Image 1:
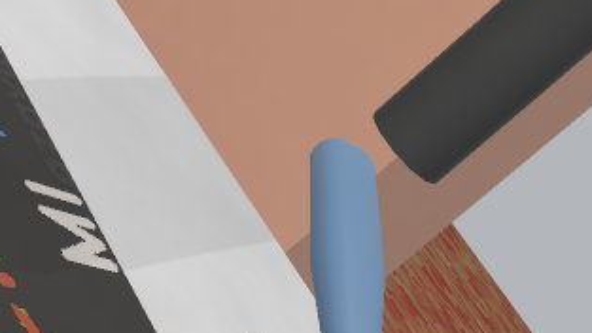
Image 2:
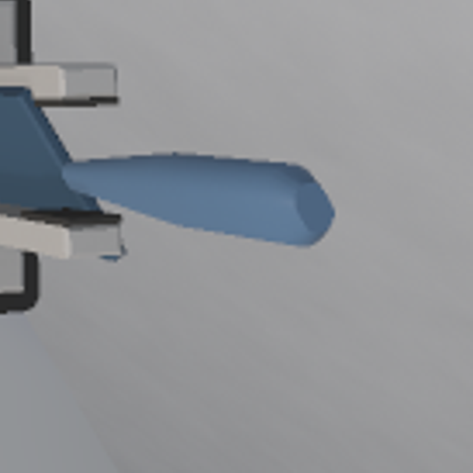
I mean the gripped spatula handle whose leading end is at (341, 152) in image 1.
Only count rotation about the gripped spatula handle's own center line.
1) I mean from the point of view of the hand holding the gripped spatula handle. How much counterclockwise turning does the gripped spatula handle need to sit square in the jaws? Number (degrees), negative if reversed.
30
